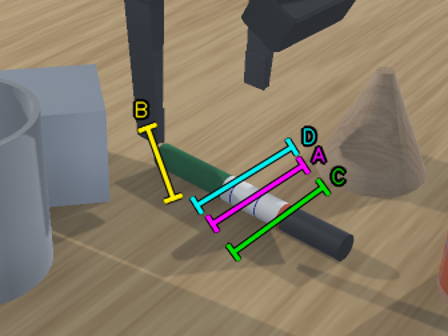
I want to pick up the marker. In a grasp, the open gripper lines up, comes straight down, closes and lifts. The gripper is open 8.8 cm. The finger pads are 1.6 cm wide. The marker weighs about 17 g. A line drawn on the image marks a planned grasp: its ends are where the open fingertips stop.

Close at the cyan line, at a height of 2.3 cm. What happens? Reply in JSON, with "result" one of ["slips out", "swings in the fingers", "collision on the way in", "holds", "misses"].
{"result": "misses"}
